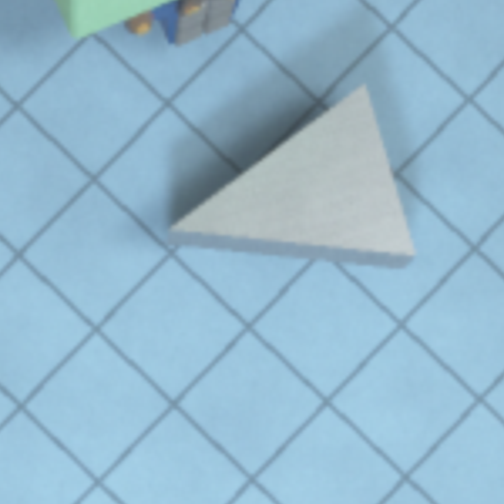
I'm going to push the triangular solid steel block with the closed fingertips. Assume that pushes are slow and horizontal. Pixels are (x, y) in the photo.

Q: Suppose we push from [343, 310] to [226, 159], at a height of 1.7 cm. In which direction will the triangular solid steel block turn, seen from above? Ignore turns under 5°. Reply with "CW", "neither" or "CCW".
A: CW
